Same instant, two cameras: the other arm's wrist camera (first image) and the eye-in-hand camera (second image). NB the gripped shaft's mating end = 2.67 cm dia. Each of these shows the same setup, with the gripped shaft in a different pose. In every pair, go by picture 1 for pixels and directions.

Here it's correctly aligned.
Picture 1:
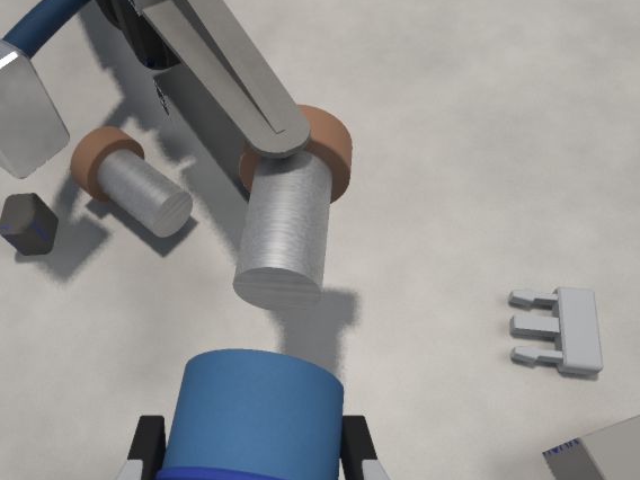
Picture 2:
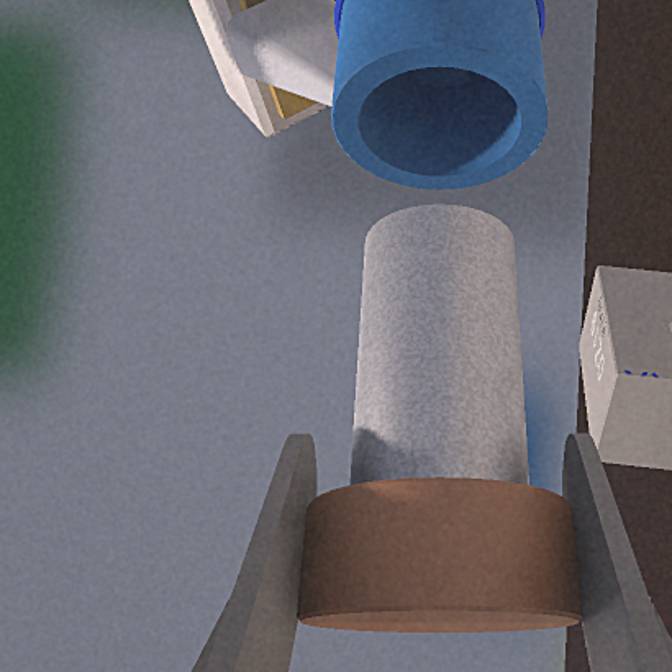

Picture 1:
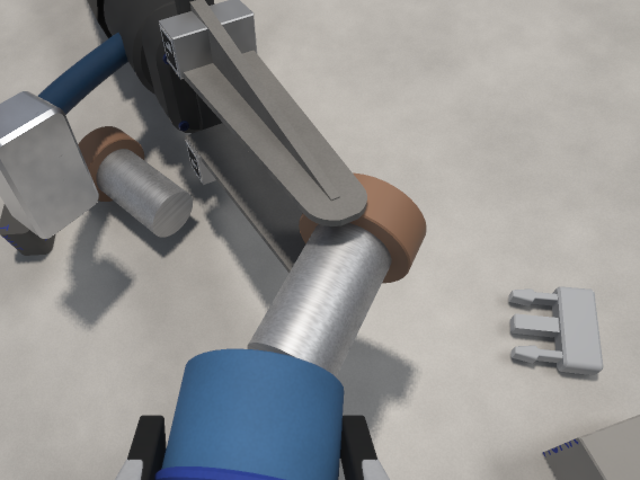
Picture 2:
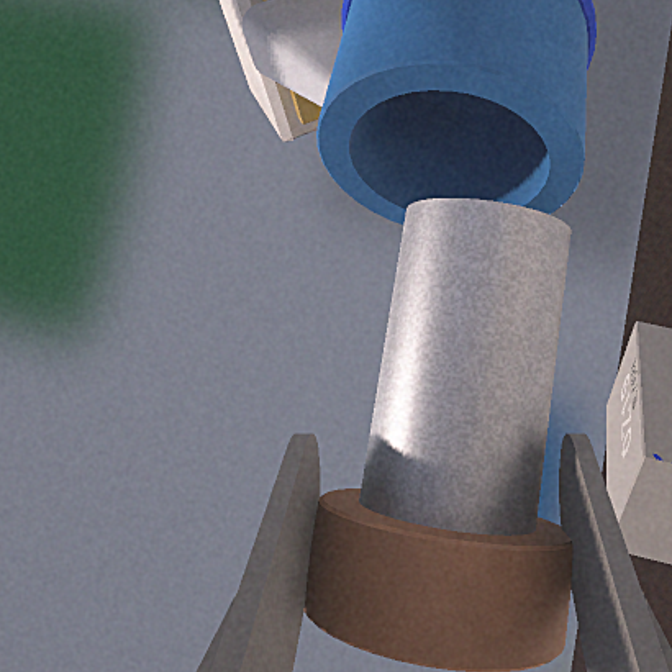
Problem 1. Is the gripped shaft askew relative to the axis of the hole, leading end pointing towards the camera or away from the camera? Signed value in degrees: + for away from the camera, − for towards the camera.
+5
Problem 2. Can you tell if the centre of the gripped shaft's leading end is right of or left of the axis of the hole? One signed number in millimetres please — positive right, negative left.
+6.2
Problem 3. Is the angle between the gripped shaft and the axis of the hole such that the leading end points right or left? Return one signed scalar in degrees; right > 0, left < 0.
-20
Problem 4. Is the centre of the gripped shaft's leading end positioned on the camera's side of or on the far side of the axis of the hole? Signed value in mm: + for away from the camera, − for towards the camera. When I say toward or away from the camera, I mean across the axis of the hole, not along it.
+6.7
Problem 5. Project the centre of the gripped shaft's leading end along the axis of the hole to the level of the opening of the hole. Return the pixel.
[284, 392]

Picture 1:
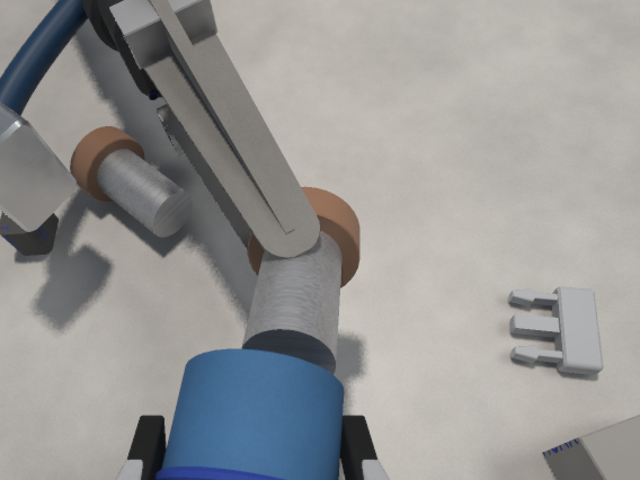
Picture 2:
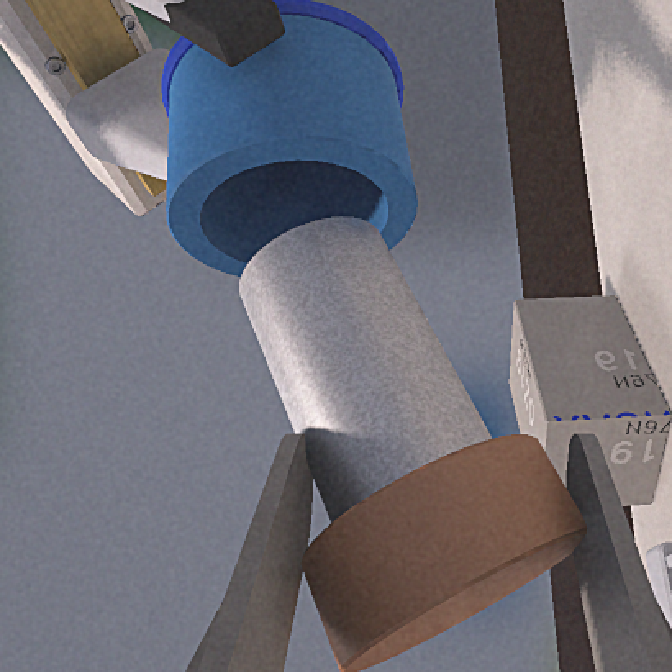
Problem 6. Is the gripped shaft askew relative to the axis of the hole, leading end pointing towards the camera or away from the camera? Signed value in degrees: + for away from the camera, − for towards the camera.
-17
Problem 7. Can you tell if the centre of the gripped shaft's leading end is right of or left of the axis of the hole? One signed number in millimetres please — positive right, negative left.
+5.8
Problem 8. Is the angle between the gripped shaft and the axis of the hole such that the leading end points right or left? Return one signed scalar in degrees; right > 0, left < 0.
-1
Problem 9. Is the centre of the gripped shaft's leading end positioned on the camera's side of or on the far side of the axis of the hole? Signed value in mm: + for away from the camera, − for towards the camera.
+0.8
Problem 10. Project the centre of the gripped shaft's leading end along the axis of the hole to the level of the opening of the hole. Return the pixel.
[284, 385]

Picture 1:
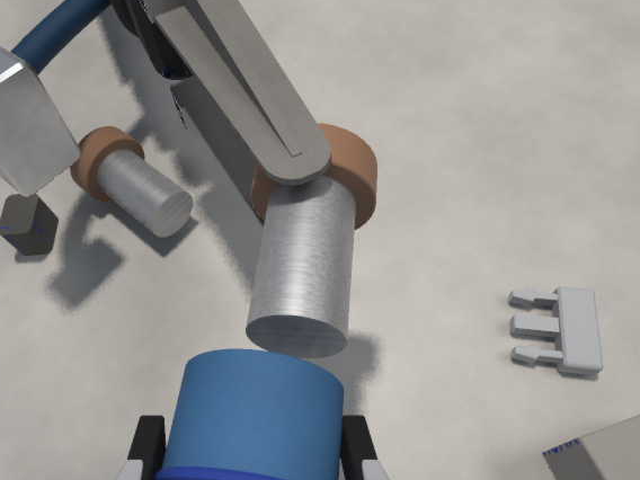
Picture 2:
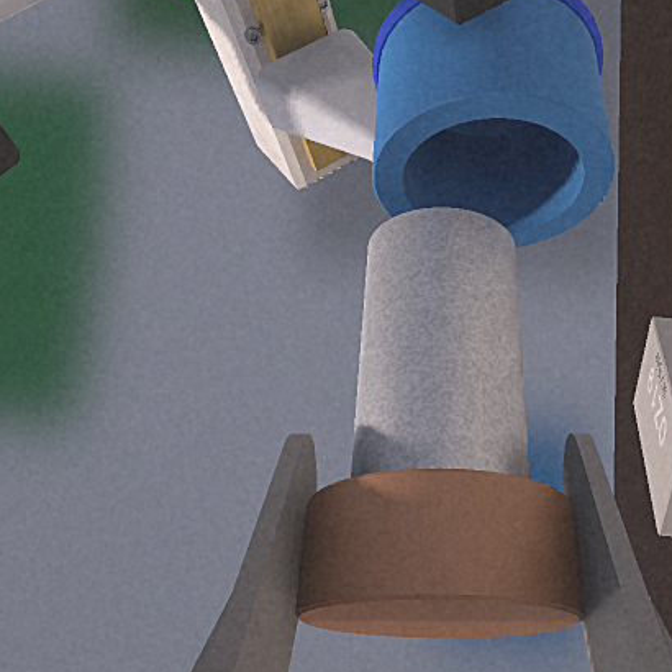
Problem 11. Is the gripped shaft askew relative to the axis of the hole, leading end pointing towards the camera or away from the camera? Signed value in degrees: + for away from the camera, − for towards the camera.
0
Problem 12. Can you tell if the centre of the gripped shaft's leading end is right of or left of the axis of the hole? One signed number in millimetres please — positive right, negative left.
+6.9
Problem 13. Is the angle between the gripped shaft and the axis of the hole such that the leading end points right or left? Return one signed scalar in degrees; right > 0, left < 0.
0
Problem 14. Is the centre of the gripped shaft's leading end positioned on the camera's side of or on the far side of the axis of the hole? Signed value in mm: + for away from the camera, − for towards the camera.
-10.3
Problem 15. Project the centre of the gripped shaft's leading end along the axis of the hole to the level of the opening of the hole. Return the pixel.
[291, 371]

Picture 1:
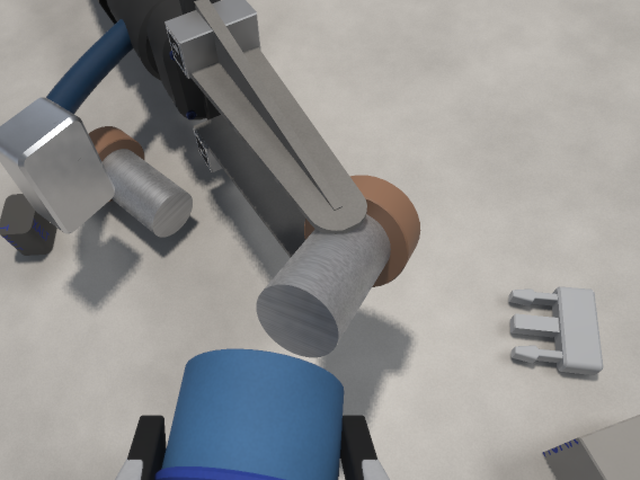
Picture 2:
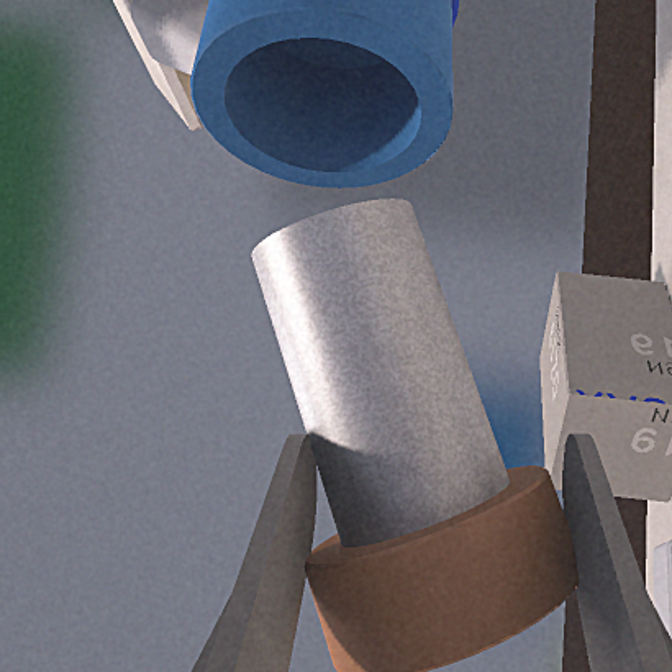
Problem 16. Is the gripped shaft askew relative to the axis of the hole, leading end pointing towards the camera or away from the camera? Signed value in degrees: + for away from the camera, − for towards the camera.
-18
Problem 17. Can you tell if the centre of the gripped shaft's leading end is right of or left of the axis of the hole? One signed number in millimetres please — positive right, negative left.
+6.8
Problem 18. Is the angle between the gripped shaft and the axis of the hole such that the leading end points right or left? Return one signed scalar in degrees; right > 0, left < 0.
-22
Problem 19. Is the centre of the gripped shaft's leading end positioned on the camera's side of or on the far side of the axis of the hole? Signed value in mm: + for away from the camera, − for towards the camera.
+1.5
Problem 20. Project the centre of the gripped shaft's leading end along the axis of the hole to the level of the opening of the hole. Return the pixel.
[288, 386]
